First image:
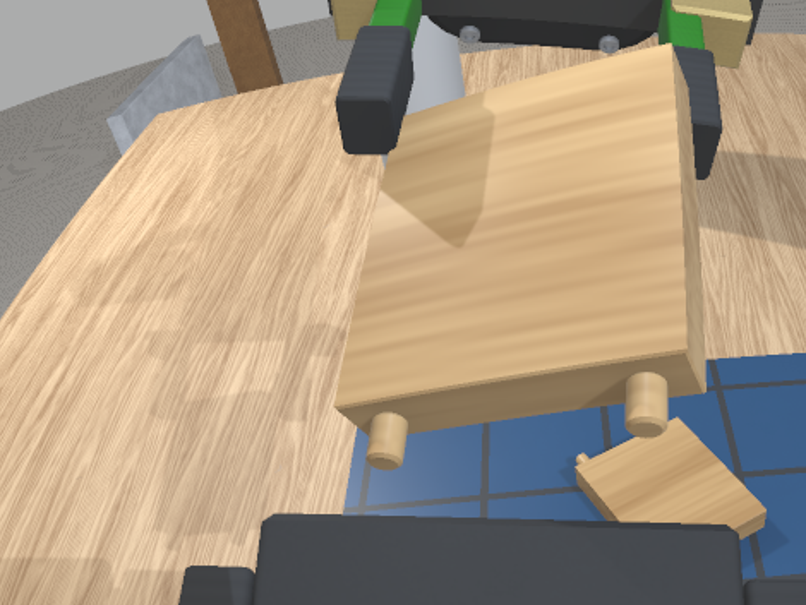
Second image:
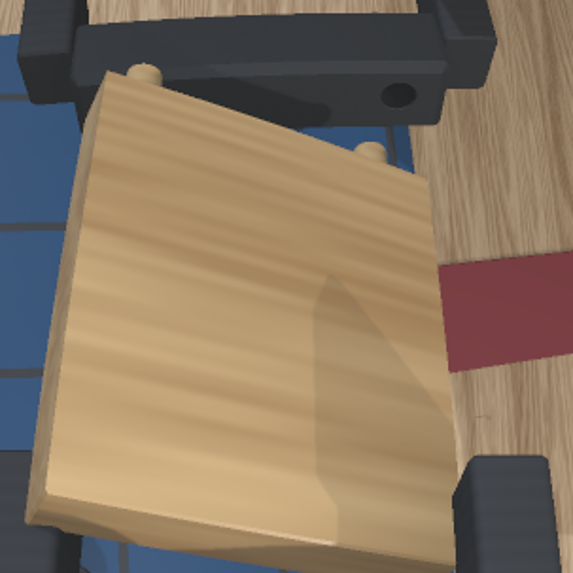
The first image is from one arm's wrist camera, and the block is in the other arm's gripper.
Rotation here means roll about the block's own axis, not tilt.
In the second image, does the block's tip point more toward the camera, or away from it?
away
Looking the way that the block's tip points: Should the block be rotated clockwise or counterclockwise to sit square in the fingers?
counterclockwise
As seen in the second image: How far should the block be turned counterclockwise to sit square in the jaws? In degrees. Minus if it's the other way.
+25.3
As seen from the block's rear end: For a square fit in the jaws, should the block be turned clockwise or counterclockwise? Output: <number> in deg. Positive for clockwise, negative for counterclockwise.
-25.3
